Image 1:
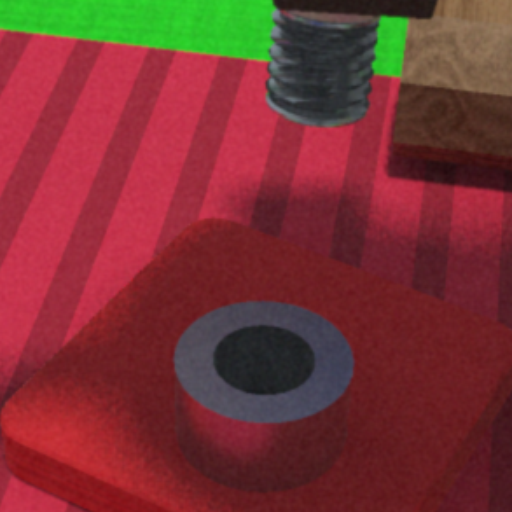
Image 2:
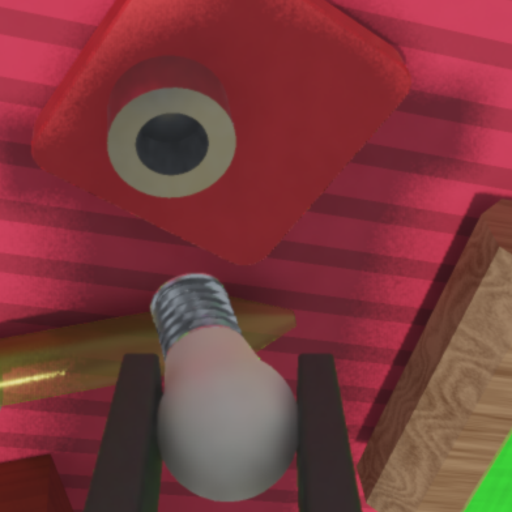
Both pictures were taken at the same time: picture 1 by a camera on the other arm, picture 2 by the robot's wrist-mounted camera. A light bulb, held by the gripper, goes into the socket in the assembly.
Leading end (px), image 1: [316, 106]
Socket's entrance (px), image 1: [264, 359]
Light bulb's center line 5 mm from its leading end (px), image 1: [321, 64]
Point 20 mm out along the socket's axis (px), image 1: [268, 237]
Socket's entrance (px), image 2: [172, 144]
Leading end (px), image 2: [188, 299]
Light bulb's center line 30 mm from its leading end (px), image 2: [239, 459]
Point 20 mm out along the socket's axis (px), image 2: [178, 207]
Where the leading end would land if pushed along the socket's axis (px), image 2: [174, 166]
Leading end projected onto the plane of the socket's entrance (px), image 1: [300, 356]

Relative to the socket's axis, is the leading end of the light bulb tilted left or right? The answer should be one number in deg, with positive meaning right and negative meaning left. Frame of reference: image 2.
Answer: -8

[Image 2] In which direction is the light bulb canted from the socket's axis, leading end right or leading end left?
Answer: Left

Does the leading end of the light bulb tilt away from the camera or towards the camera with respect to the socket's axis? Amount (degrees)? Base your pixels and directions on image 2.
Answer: Towards, 5°

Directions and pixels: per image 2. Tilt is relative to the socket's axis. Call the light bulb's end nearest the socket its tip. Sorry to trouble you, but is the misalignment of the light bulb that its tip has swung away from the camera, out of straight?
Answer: No

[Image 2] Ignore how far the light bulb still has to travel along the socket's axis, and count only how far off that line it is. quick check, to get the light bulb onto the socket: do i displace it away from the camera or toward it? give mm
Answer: toward the camera, 4.8 mm

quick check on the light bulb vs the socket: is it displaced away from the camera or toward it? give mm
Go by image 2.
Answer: away from the camera, 4.8 mm

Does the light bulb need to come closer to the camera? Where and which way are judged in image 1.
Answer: Yes.

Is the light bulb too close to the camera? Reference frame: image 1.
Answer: No.
